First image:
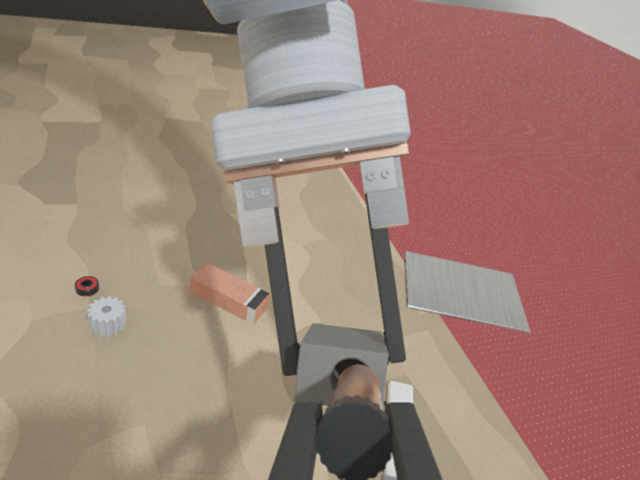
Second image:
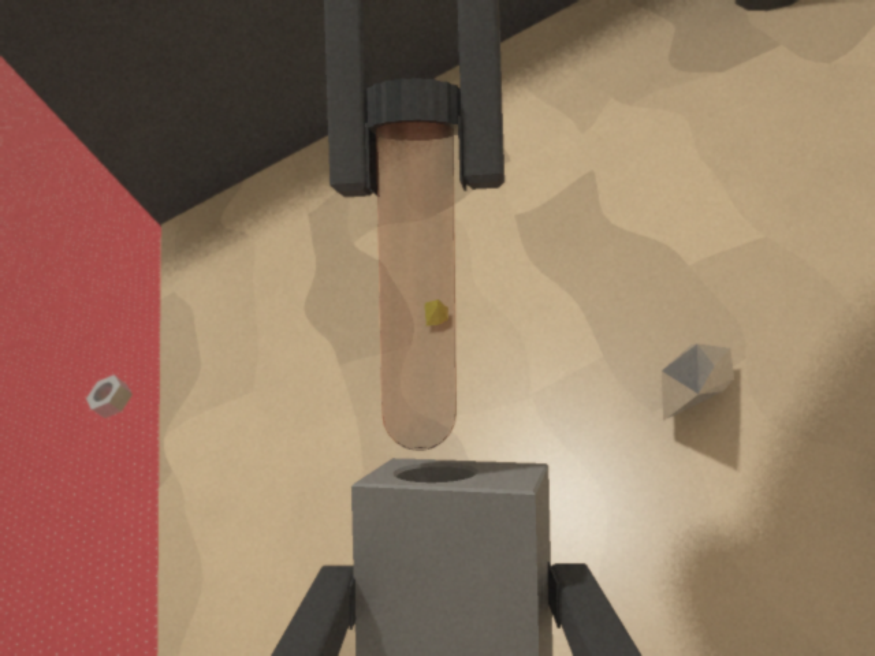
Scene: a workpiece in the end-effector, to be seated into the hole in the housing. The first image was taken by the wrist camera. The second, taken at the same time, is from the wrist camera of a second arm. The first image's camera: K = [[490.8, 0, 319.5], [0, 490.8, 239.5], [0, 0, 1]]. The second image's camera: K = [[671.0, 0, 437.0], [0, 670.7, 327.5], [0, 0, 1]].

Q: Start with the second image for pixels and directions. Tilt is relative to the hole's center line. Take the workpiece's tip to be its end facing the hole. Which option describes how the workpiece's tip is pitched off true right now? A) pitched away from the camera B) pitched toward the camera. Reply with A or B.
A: A

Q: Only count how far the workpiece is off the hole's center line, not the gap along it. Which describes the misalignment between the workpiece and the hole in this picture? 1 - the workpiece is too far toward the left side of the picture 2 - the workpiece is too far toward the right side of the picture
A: 1

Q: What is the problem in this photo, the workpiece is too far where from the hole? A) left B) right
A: A

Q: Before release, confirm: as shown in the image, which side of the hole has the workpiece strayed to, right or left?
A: Left
